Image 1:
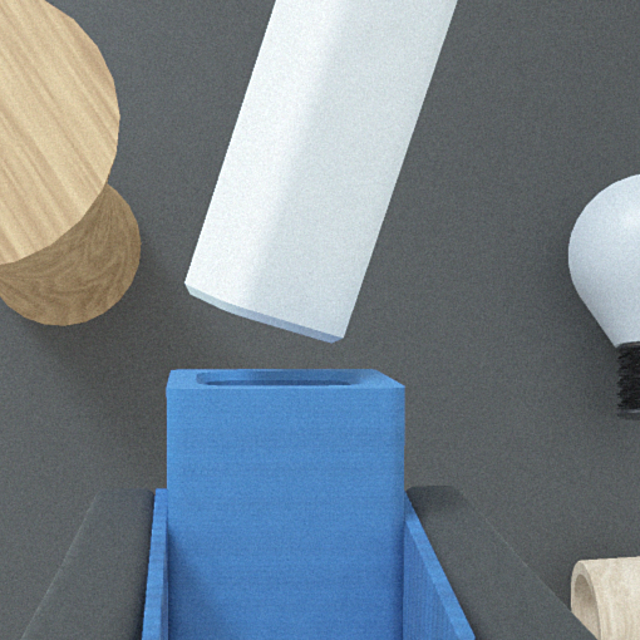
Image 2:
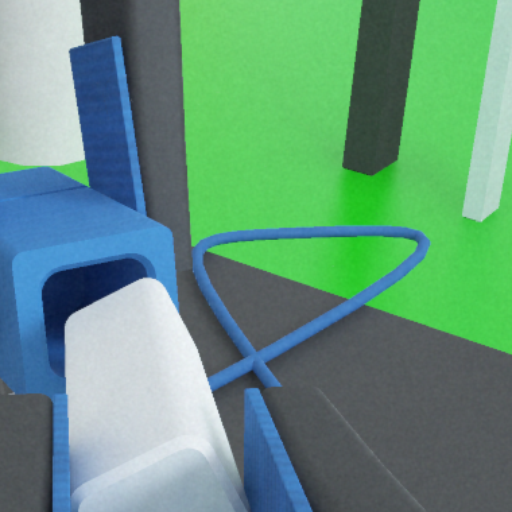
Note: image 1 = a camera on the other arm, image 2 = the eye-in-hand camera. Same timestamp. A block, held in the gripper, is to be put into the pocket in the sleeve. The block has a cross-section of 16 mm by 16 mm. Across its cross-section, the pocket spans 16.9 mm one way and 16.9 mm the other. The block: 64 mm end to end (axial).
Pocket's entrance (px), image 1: [279, 378]
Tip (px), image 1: [260, 318]
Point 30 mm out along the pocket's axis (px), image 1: [279, 113]
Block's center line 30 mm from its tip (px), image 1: [343, 66]
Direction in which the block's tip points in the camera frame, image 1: [-0.31, 0.95, 0.10]
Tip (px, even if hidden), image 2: [131, 341]
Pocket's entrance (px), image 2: [100, 320]
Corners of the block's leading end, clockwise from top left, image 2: [66, 322], [152, 278], [195, 359], [111, 402]
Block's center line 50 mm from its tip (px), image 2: [156, 476]
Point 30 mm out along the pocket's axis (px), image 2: [180, 381]
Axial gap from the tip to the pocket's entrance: 6.8 mm
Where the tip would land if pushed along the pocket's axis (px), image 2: [115, 328]
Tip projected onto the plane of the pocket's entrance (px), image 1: [260, 376]
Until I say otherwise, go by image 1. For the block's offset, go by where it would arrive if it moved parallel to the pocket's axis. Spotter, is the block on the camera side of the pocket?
No
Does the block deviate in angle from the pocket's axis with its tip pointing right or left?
Left
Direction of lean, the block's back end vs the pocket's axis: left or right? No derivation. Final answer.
Right
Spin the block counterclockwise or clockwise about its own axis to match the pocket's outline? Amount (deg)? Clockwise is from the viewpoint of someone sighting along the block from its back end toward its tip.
Clockwise, 22°
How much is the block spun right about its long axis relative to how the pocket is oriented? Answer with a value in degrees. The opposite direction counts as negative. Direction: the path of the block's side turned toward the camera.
22
